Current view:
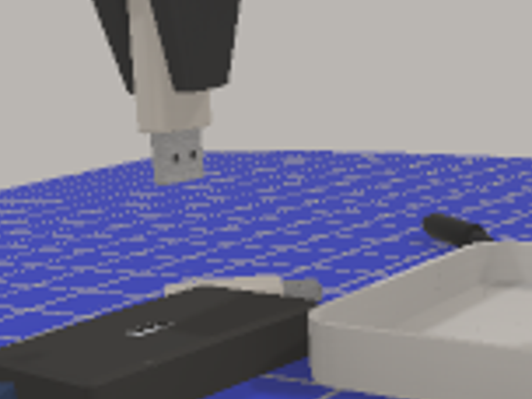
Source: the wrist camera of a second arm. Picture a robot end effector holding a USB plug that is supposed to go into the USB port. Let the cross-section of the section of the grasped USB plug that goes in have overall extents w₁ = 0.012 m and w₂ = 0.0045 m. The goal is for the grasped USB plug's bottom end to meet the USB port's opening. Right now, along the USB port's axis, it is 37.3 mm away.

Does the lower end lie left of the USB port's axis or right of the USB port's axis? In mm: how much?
right, 11 mm

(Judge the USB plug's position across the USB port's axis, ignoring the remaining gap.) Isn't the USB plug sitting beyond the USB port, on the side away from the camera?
No

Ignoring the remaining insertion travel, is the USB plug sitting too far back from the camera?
No.

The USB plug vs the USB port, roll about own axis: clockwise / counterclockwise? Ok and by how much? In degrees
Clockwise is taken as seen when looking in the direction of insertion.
Unclear from this view: probably between 20° clockwise and 11° counterclockwise. I'd look again from closer, or from another side.

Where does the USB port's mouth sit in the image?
(148, 328)

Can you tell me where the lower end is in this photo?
(179, 181)

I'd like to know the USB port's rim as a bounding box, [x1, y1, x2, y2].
[121, 321, 173, 336]

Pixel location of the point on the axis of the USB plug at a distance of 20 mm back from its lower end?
(172, 95)

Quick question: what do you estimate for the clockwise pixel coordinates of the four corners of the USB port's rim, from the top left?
(121, 333), (159, 321), (173, 323), (135, 336)

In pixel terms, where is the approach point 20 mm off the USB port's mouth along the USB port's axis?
(140, 249)

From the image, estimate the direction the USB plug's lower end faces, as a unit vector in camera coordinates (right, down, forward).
[0.06, 0.92, 0.38]

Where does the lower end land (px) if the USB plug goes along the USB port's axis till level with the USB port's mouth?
(192, 336)

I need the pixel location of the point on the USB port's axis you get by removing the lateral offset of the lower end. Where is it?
(134, 179)
